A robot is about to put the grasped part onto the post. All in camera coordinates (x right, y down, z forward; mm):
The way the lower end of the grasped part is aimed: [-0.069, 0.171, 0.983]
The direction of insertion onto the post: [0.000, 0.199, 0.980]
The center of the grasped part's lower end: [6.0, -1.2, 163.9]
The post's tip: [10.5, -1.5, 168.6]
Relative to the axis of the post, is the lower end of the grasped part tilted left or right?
Left
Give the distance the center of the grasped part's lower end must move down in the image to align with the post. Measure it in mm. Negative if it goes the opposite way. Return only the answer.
-1.3
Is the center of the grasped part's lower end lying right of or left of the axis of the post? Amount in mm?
Left, 4.4 mm
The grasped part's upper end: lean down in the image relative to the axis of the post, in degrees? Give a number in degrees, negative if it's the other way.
1.6
